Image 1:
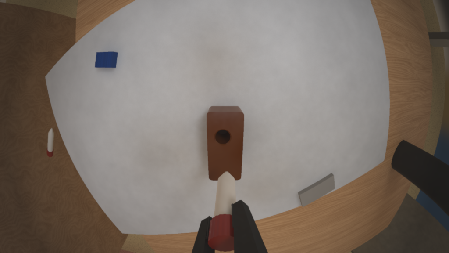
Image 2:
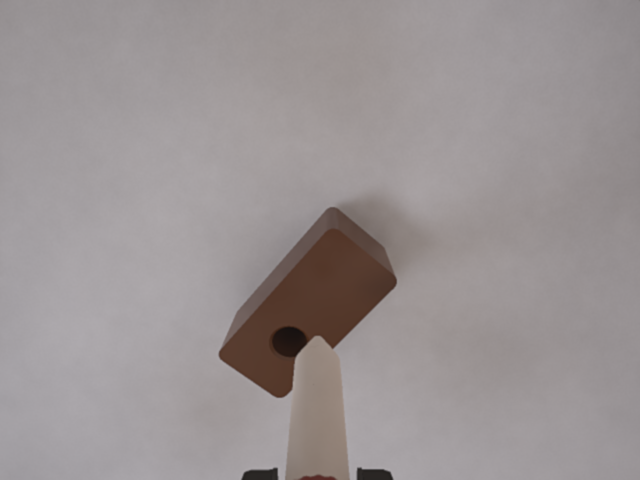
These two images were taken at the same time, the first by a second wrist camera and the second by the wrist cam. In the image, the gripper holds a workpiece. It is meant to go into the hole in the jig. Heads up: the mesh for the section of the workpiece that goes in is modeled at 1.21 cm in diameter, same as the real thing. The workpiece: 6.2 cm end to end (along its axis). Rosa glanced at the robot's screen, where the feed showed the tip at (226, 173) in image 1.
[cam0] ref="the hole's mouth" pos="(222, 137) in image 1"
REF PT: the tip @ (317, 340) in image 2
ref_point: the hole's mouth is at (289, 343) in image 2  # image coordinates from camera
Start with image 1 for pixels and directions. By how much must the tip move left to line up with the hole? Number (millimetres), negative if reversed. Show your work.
Tip at (226, 173), hole at (222, 137)
Gap along the axis ≈ 23.8 mm
Pushed straight in, it lands at (225, 158)
Its miss has a component of 2.1 px right
Scale that way ≈ 1.15 px/mm
Offset = 2.1 / 1.15 = 1.8 mm
Final answer: 1.8
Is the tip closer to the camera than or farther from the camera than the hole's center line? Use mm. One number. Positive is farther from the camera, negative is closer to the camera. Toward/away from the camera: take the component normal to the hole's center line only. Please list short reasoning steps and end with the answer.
Image 1: tip at (226, 173), hole at (222, 137)
Image 2: tip at (317, 340), hole at (289, 343)
Let g be the gap along the axis, d the offset away from image 1's camera, and s the offset to the right in image 1
s ≈ 1.8 mm
In image 1 it looks 27.1 mm out along the axis: 0.35 g + 0.94 d - 0.02 s = 27.1
In image 2 it looks -2.2 mm out along the axis: 0.56 g - 0.73 d - 0.39 s = -2.2
Solving: g = 23.5 mm, d = 20.1 mm
Final answer: 20.1
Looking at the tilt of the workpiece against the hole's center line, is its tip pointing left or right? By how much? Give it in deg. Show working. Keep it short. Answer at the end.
Tip at (226, 173)
50 mm back along its center line: (225, 224)
If it were straight, that would be at (229, 225)
The difference has a component of 4.2 px left
At about 2.0 px/mm, that's 4.2 / 2.0 = 2.1 mm
Its back end leans asin(2.1 / 50) = 2° that way, so its tip points right
Final answer: Right, 2 degrees
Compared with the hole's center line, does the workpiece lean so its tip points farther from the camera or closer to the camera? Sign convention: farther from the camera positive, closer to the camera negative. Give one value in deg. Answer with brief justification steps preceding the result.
Tip at (226, 173)
50 mm back along its center line: (225, 224)
If it were straight, that would be at (229, 225)
The difference has a component of 0.7 px closer to the camera
At about 1.16 px/mm, that's 0.7 / 1.16 = 0.6 mm
Its back end leans asin(0.6 / 50) = 1° that way, so its tip points farther from the camera
Final answer: 1
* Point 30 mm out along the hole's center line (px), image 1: (223, 153)
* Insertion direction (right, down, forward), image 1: [-0.02, -0.28, 0.96]
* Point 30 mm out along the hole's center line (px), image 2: (279, 402)
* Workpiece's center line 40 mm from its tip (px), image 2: (317, 460)
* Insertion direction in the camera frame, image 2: [0.02, -0.32, 0.95]
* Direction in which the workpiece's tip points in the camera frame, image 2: [0.00, -0.35, 0.93]
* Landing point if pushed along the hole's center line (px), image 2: (319, 301)
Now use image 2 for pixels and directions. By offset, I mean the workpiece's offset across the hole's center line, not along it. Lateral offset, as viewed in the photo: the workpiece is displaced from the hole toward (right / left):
Right
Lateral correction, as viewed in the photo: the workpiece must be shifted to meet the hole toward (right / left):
Left
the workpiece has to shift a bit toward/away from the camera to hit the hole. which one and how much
away, 18.1 mm
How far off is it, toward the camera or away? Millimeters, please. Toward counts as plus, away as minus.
+18.1 mm
